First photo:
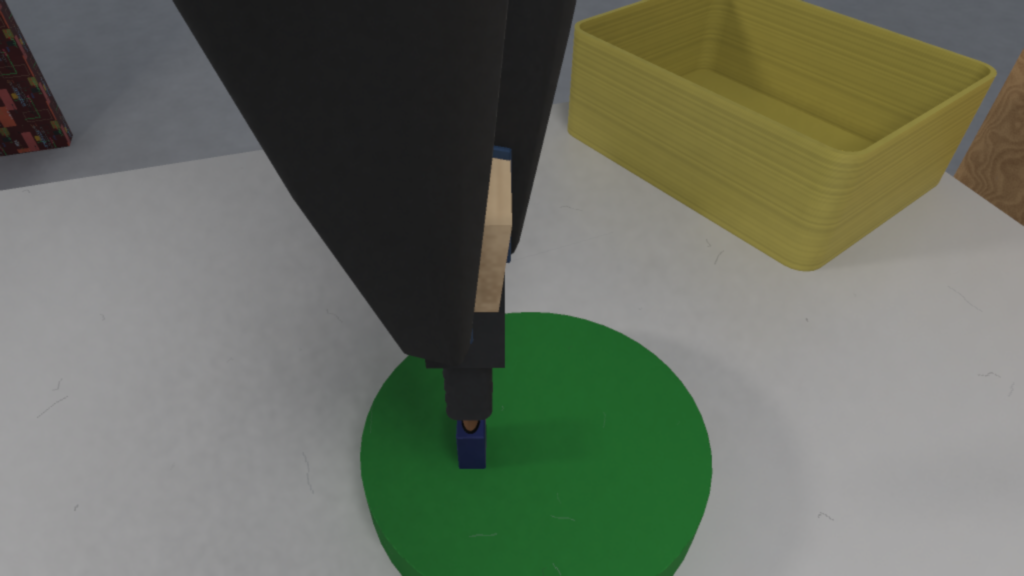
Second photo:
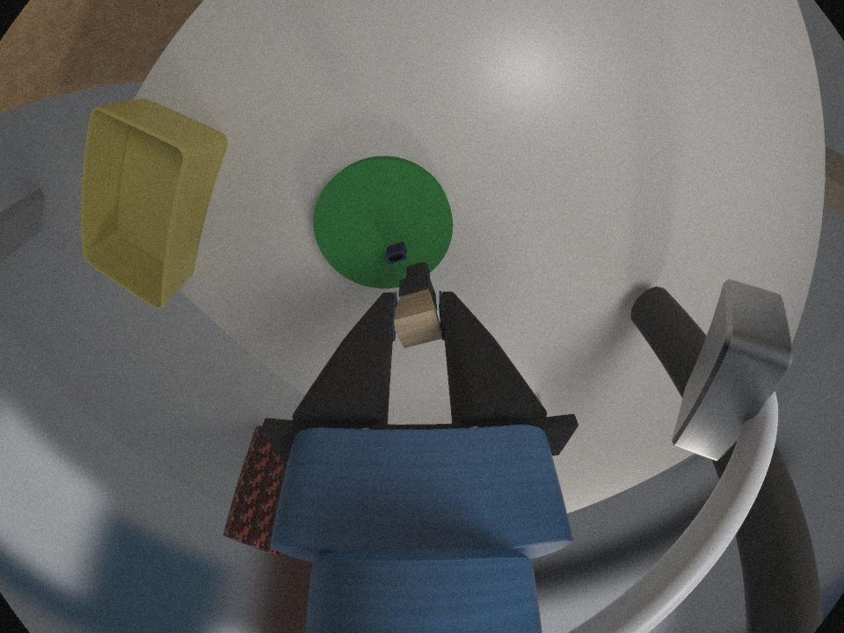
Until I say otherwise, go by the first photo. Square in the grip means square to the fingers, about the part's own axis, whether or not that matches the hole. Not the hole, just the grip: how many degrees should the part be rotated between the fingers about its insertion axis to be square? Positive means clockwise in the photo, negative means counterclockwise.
18°
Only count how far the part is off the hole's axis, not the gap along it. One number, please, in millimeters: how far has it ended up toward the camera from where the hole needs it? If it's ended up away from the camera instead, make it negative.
+18.3 mm
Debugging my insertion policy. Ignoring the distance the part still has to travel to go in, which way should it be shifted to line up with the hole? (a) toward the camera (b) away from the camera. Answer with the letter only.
b
